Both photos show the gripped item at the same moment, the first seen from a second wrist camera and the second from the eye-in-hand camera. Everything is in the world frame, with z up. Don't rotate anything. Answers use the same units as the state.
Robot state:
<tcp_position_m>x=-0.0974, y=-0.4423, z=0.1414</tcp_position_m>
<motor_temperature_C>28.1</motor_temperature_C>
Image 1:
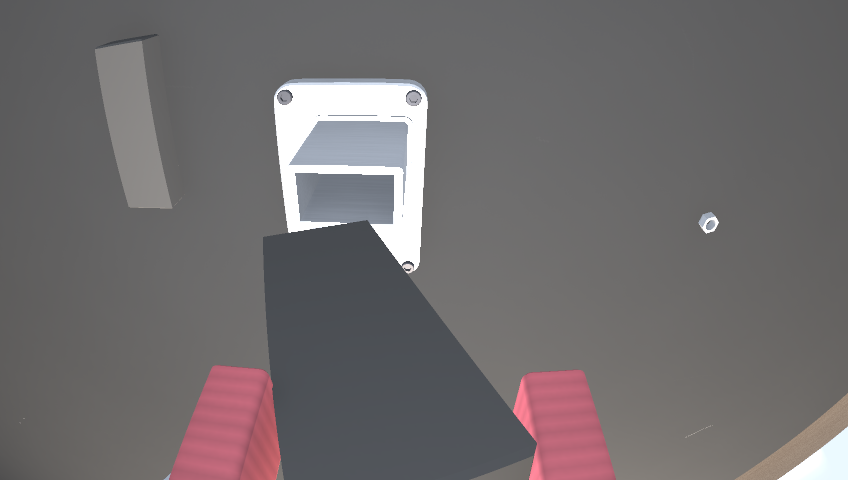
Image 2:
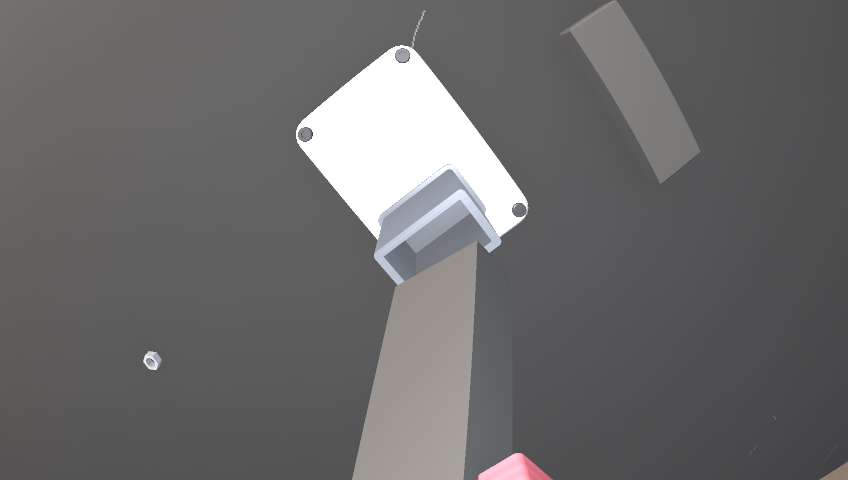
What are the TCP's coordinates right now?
x=-0.0974, y=-0.4423, z=0.1414

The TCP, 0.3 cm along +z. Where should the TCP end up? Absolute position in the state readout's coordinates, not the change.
x=-0.0974, y=-0.4423, z=0.1444

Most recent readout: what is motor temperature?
28.1 C
